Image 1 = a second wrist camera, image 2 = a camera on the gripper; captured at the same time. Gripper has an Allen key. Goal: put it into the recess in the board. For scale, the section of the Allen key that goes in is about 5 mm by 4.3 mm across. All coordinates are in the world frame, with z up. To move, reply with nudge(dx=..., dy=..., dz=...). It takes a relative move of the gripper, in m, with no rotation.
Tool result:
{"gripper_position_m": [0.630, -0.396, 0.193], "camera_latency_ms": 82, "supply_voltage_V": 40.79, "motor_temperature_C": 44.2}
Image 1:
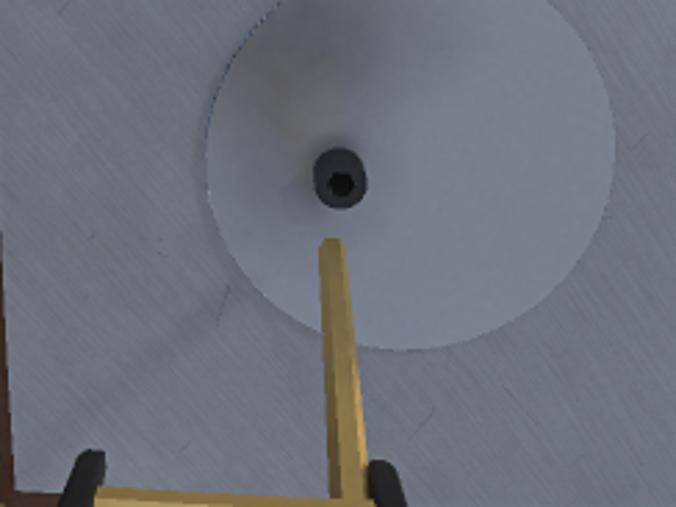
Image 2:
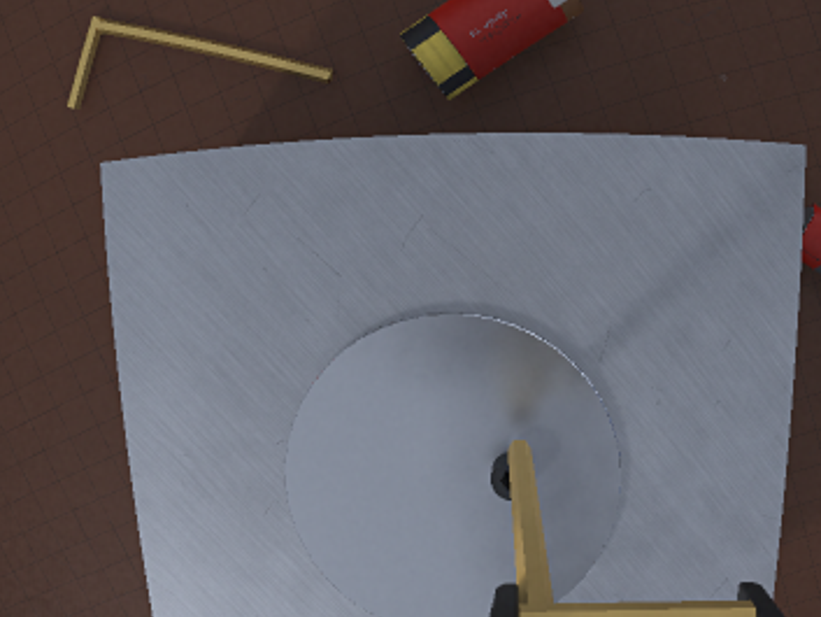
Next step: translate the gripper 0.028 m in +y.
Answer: nudge(dx=0.000, dy=0.028, dz=0.000)

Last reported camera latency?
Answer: 82 ms
